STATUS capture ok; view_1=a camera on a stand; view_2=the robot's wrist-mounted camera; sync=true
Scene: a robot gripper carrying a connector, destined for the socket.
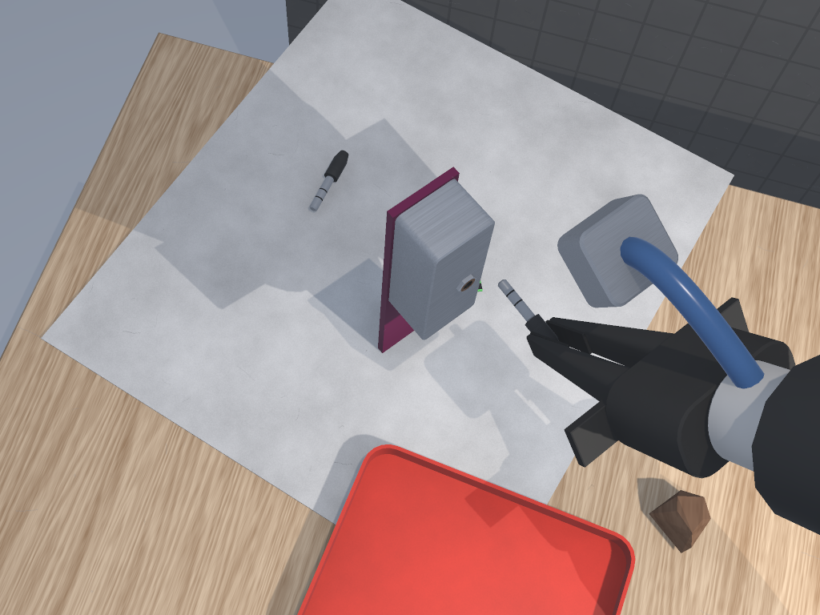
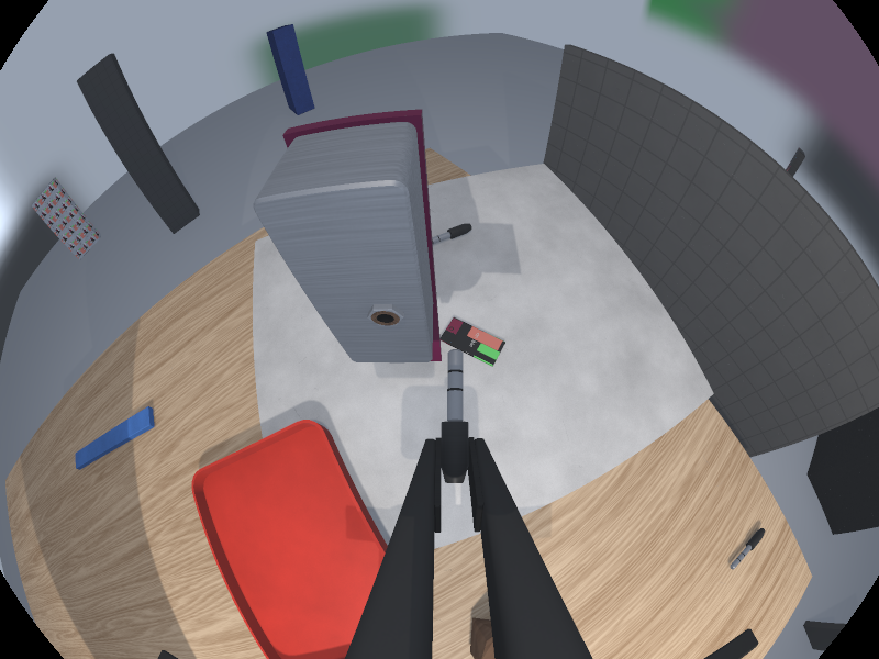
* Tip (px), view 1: [500, 281]
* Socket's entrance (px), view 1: [467, 285]
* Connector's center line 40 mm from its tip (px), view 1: [542, 332]
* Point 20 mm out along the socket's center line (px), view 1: [490, 309]
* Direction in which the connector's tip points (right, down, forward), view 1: [-0.60, -0.77, 0.22]
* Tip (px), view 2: [455, 350]
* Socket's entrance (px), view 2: [385, 318]
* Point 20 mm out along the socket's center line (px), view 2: [380, 369]
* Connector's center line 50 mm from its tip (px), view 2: [454, 472]
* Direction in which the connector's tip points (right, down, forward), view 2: [0.02, -0.91, 0.42]
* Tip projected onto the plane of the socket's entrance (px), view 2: [455, 342]
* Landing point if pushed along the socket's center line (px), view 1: [496, 277]

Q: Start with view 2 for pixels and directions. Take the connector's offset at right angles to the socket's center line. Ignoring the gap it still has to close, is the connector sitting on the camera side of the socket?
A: No

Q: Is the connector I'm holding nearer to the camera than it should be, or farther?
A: It's farther than it should be.

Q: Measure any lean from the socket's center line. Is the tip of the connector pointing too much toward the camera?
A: Yes

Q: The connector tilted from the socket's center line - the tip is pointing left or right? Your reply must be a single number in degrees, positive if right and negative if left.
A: 1

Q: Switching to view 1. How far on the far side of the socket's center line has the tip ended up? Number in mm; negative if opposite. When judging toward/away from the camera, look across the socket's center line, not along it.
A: 30

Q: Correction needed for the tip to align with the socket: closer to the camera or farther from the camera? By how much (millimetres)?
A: Closer, 30 mm
